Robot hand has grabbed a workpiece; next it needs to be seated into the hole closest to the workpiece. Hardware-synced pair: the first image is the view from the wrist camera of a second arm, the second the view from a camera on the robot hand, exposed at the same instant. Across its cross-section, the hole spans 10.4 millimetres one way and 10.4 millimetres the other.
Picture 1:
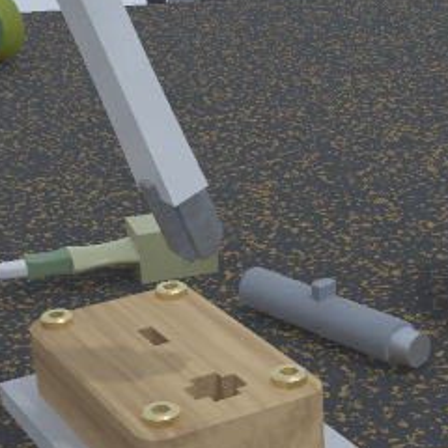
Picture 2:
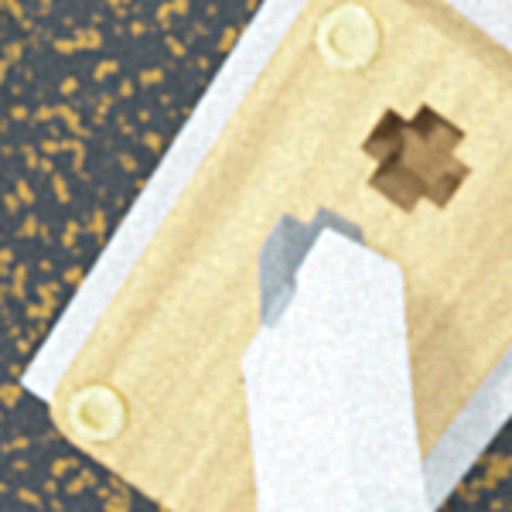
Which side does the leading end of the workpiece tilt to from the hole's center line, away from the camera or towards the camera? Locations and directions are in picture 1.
Away
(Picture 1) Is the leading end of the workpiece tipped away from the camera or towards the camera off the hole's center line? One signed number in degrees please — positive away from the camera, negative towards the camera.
9
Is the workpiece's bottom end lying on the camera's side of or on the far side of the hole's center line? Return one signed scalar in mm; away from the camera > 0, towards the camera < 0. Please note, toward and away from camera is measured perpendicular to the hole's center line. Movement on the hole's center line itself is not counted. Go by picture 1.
5.2
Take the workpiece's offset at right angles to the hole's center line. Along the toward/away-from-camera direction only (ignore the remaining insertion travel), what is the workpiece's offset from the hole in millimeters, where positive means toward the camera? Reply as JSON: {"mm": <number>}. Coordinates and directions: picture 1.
{"mm": -5.2}
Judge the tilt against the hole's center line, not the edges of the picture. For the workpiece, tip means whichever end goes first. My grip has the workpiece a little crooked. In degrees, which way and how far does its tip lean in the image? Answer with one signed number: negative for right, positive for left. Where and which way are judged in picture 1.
-17°
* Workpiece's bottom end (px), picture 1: (201, 251)
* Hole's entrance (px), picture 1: (215, 386)
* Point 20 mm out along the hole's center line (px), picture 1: (207, 282)
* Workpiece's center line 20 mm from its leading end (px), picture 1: (157, 153)
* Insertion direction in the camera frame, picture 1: [0.04, 0.90, 0.44]
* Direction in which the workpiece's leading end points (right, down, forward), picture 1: [0.33, 0.76, 0.56]
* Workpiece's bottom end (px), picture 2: (314, 244)
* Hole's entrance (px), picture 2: (415, 158)
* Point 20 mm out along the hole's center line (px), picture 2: (370, 203)
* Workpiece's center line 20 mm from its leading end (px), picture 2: (324, 351)
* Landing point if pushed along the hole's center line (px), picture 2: (373, 187)
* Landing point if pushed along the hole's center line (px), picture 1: (211, 373)
